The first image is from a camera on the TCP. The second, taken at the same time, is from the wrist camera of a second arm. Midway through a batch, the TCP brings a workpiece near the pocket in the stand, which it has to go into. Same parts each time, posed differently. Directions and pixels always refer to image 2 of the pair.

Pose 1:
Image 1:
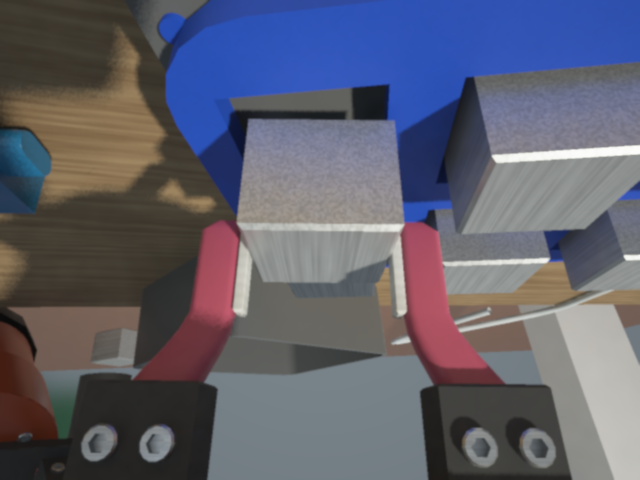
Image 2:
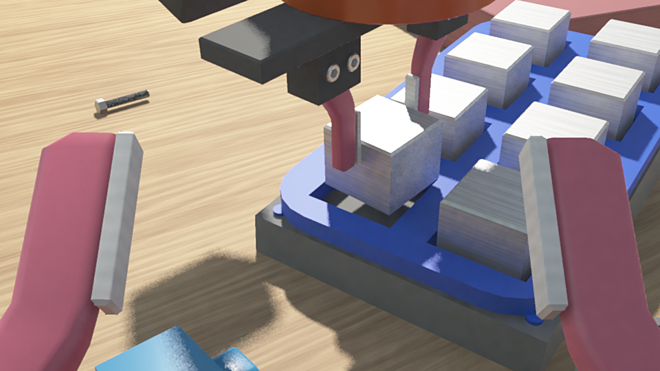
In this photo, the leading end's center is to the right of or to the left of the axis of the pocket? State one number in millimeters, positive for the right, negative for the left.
2.7

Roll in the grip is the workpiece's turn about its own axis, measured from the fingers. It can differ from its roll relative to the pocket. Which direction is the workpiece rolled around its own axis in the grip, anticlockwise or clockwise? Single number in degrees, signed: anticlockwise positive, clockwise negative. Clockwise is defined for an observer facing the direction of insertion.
0

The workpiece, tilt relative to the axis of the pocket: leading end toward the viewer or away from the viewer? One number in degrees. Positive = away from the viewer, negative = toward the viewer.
0

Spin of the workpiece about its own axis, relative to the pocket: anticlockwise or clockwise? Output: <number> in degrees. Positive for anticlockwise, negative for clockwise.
-7
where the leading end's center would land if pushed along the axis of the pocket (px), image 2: x=382, y=186
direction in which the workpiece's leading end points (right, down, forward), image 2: [0.02, 0.82, 0.58]

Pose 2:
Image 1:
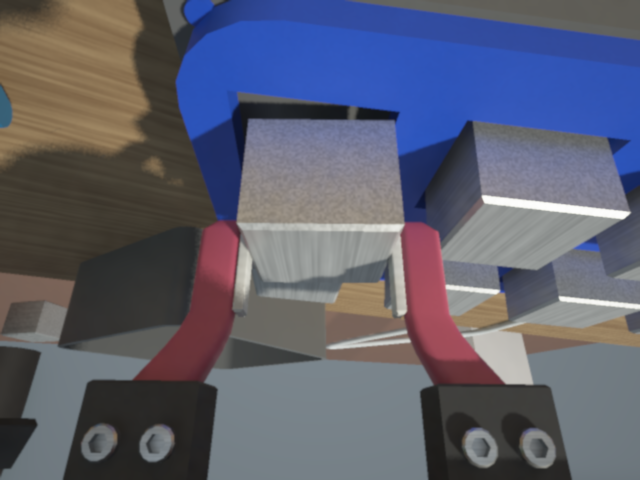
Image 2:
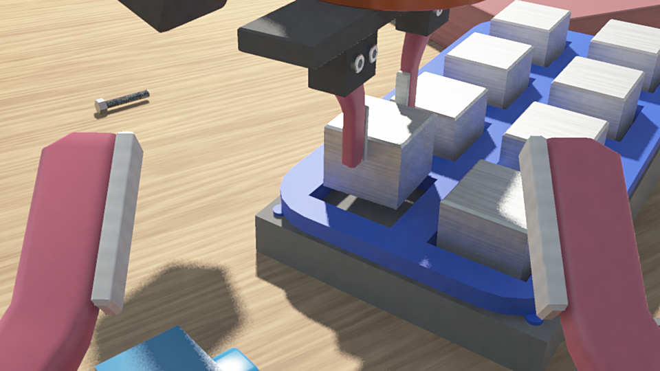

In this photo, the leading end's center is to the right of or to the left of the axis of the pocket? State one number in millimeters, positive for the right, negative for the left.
1.3

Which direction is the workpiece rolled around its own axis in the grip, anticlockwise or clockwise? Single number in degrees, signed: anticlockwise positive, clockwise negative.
0

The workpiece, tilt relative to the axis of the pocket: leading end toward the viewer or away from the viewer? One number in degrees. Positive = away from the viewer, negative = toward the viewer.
-3

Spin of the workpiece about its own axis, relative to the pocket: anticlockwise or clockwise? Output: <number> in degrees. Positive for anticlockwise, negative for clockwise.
5
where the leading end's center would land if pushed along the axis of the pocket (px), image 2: x=377, y=183
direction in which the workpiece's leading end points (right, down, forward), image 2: [-0.02, 0.85, 0.53]

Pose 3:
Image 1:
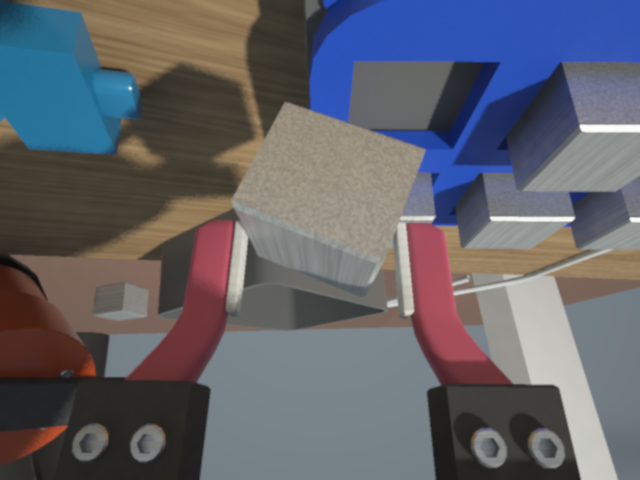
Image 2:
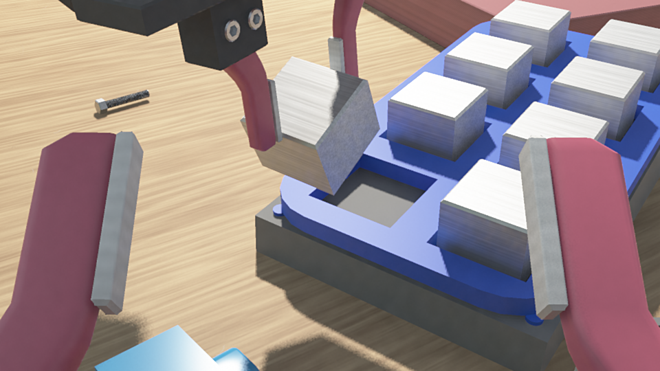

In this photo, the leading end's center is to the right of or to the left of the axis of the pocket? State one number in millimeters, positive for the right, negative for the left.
-16.5

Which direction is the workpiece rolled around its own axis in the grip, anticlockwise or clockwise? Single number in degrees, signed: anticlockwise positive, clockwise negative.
0

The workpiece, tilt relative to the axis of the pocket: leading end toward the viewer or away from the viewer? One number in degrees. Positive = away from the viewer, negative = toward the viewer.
19

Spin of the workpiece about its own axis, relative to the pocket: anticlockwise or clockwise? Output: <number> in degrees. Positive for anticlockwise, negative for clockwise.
0
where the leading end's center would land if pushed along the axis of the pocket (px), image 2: x=323, y=203
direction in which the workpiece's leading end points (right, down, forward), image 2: [0.22, 0.57, 0.79]

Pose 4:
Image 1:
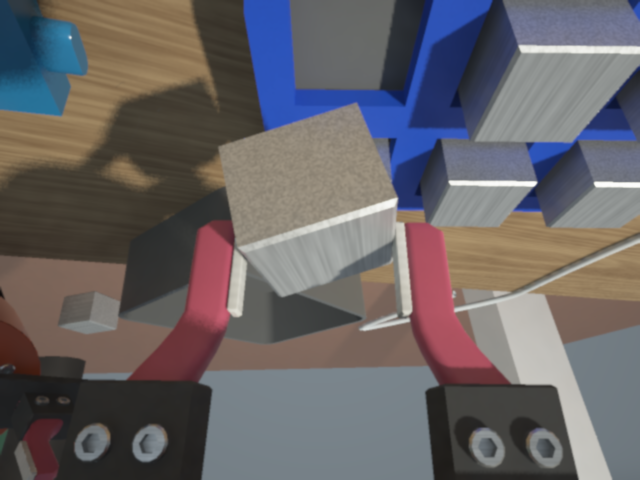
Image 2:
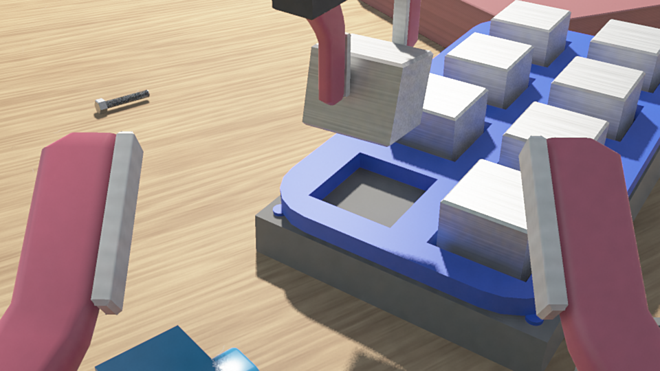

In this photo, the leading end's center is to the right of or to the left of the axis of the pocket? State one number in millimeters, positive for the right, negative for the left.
-3.7

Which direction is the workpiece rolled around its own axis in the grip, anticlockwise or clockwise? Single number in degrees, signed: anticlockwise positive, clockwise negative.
9

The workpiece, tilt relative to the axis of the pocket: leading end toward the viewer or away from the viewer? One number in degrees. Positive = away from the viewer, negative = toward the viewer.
-13

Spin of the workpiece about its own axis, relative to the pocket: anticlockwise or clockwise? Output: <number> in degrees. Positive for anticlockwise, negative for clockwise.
9
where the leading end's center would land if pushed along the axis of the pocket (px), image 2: x=362, y=209
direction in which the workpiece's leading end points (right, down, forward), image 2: [-0.13, 0.91, 0.38]

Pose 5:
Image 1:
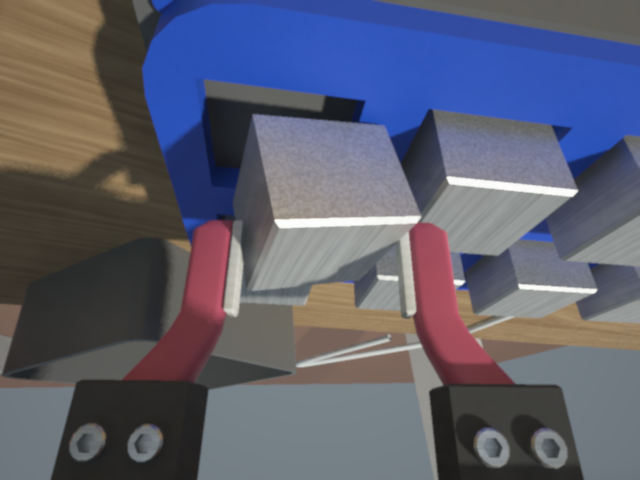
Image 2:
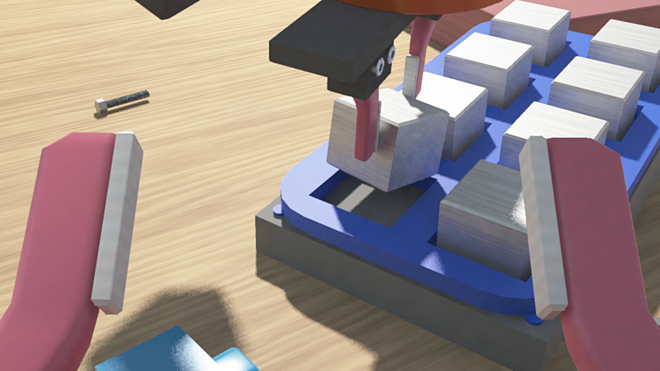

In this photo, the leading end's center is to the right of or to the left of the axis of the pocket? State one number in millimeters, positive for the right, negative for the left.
2.5

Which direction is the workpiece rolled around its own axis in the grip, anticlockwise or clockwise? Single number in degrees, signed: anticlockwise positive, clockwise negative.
-19

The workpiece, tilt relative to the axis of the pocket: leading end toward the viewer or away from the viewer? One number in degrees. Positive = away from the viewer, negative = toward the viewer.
-11

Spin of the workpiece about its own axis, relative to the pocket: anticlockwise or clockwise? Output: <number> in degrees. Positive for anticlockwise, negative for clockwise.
-10
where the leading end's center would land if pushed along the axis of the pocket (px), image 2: x=381, y=179
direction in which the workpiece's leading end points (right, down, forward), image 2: [-0.12, 0.90, 0.42]

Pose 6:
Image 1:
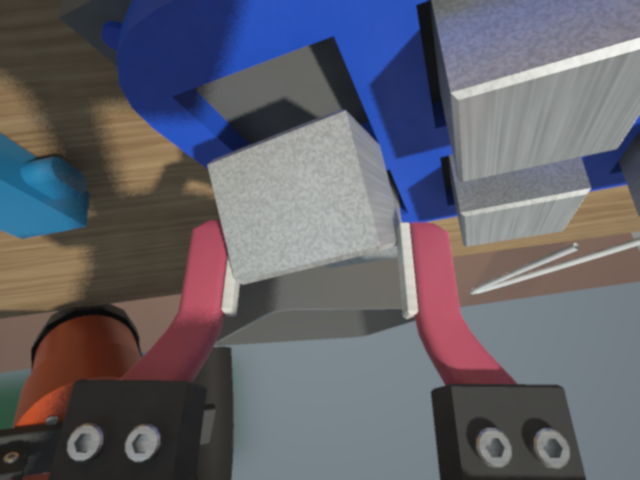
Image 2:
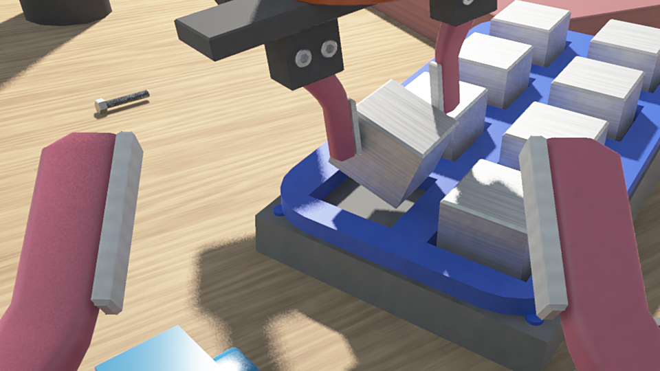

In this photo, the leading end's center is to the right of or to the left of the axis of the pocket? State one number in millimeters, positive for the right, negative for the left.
2.3

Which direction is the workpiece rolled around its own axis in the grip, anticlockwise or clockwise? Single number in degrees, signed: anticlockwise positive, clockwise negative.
21

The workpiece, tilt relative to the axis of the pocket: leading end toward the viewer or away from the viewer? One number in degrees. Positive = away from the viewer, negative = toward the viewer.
7

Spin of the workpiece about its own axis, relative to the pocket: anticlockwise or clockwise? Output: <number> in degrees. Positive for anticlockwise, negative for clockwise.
2
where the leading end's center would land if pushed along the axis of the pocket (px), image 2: x=380, y=184
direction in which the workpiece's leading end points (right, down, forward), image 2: [-0.29, 0.70, 0.65]
